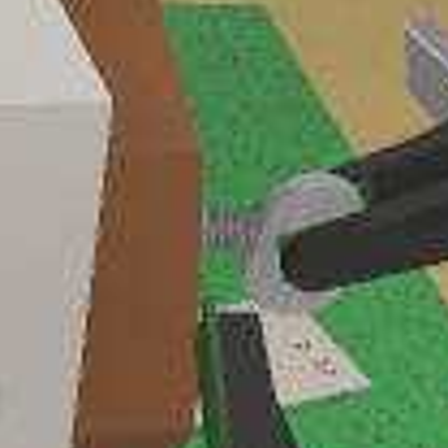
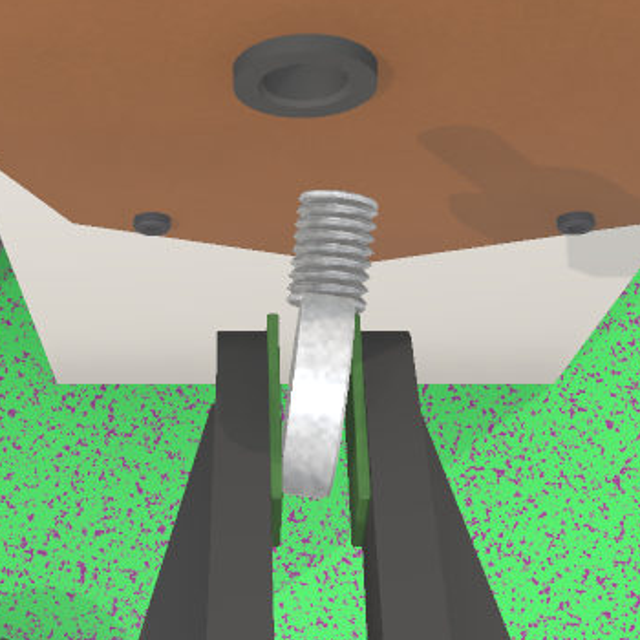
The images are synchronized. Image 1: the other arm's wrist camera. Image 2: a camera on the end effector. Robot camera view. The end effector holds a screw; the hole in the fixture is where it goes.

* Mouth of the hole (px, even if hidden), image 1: x=134, y=237
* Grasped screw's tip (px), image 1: x=196, y=225
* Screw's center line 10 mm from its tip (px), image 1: x=251, y=235
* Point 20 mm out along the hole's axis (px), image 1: x=246, y=231
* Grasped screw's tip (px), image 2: x=339, y=199
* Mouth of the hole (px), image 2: x=305, y=86
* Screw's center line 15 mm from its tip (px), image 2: x=319, y=350
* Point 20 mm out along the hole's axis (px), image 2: x=309, y=274
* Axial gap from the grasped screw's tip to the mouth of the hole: 12.1 mm
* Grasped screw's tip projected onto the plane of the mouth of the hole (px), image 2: x=336, y=87
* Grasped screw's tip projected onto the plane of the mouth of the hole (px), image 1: x=129, y=228
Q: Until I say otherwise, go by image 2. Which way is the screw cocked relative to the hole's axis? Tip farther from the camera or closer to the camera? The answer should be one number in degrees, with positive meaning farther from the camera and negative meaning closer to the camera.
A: -10
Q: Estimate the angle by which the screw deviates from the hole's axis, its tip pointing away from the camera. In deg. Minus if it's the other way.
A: -10
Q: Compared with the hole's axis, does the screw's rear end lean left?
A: Yes
